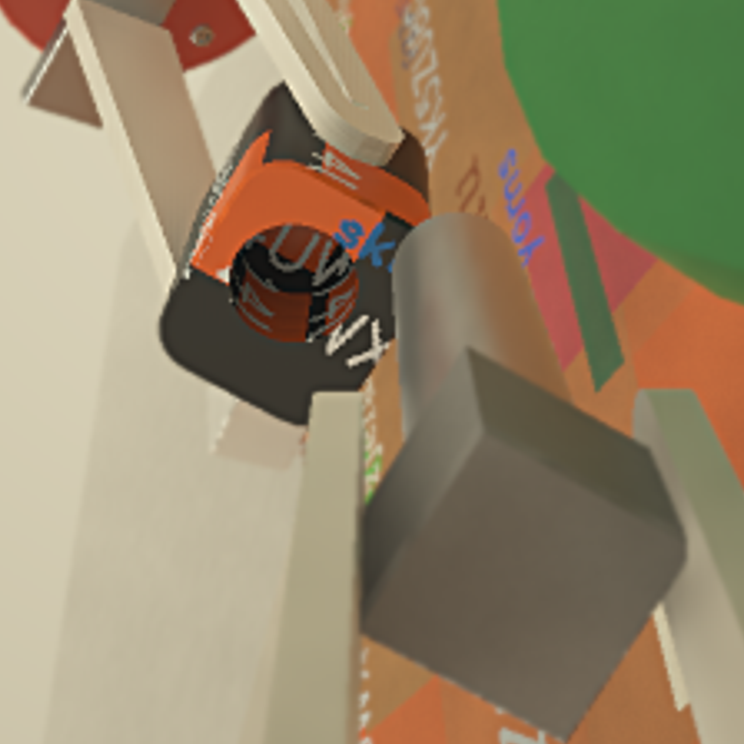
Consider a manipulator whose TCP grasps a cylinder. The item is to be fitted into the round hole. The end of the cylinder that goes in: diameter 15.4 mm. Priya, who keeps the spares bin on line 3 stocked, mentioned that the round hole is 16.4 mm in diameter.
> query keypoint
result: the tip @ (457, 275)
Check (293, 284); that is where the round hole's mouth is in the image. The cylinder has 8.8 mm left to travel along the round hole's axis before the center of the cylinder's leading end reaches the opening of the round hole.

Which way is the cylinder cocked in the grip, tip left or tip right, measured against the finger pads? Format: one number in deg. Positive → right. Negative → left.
-2
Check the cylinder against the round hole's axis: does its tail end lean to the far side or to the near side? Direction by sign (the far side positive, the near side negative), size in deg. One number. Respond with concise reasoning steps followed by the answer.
If it were straight, the cylinder would be seen about 27° from end-on
It's seen about 21° from end-on
Its tail end leans 27 - 21 = 6° to the near side, so its tip points to the far side
=> -6
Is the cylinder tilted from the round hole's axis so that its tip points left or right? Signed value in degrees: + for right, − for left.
-1
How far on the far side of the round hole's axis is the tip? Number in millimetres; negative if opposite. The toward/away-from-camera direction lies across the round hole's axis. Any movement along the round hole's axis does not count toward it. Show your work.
Tip at (457, 275), round hole at (293, 284)
Gap along the axis ≈ 8.8 mm
Pushed straight in, it lands at (453, 242)
Its miss has a component of 47.3 px to the near side
Scale that way ≈ 7.33 px/mm
Offset = 47.3 / 7.33 = 6.5 mm
=> -6.5
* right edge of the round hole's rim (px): (358, 286)
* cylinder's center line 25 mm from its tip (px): (477, 368)
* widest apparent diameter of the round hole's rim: 130 px
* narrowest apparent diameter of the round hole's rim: 117 px
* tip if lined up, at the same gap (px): (287, 319)
